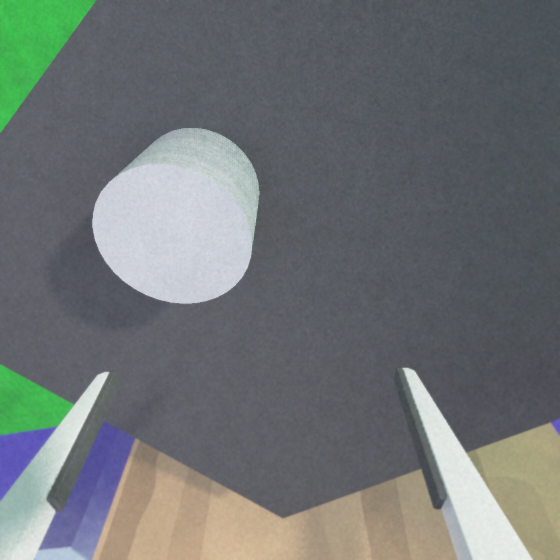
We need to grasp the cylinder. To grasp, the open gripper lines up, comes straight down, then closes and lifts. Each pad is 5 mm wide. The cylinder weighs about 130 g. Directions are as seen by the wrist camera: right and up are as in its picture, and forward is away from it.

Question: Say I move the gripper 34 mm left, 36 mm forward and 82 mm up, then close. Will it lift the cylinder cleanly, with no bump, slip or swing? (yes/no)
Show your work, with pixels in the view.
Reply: Open fingertips: [73, 143] and [277, 138]
Their height above the table: 26 mm
Way in: clear.
The fingers overlap it by 26 mm from their tips.
They only catch its edge, so the first finger pushes it aside.
Answer: no

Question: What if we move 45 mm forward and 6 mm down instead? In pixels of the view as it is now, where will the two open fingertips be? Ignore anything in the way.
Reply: [166, 362] and [360, 360]

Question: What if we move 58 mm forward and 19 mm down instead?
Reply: [175, 385] and [353, 382]

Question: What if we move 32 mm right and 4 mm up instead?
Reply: [229, 361] and [507, 357]

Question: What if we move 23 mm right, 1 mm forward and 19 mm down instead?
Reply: [199, 441] and [474, 439]
